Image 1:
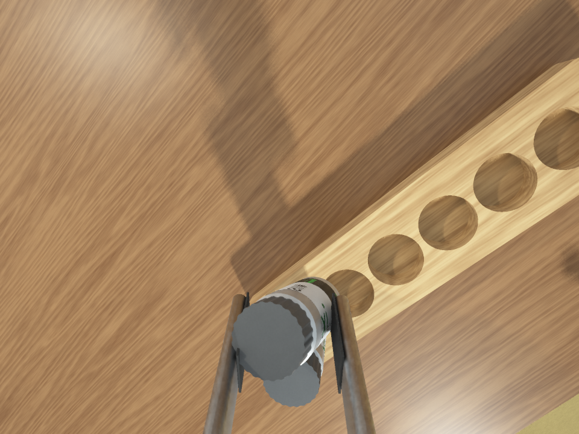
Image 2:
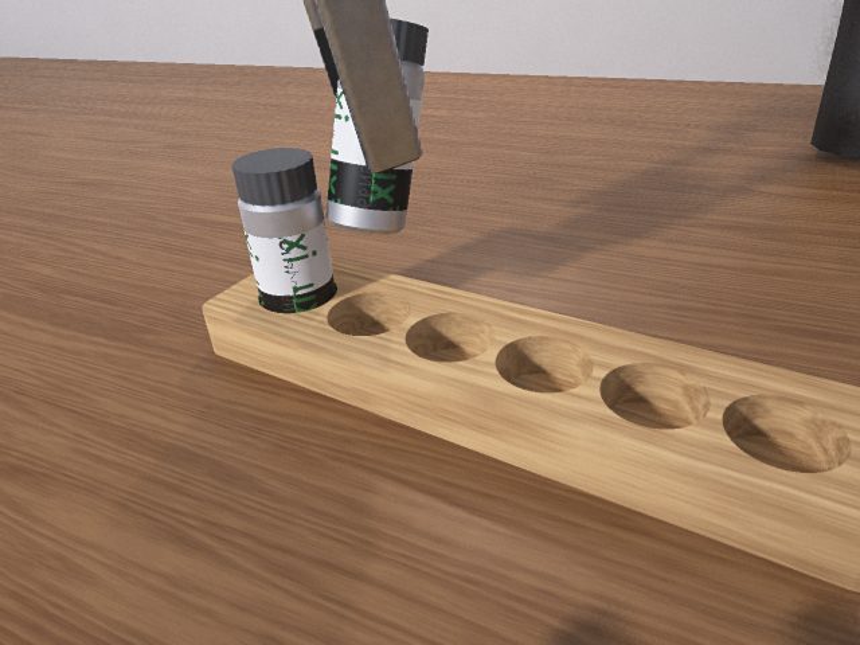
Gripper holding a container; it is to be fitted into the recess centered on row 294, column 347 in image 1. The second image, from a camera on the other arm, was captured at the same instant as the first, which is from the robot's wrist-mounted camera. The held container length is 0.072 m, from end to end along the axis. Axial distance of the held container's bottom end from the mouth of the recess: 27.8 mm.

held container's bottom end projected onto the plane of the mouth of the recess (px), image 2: x=372, y=289
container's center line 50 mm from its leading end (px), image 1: x=286, y=326
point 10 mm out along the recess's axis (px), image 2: x=365, y=290
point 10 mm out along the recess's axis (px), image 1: x=347, y=301
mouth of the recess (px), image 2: x=368, y=313
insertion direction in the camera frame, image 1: [0.15, -0.24, 0.96]
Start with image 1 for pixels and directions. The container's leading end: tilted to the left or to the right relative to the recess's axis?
right
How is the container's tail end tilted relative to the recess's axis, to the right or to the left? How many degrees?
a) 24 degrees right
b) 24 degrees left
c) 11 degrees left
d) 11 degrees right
c
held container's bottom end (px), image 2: x=365, y=226
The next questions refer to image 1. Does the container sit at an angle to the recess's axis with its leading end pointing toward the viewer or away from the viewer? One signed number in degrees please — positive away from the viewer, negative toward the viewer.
15
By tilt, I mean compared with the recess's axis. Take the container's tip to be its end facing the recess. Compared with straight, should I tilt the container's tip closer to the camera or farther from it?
Closer to the camera.
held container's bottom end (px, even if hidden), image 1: x=315, y=304
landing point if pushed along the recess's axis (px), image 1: x=319, y=283
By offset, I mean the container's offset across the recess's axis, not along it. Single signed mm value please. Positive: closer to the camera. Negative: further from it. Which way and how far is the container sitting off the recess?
4.8
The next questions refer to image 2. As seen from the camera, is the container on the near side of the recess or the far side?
far
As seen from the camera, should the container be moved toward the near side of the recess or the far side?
near
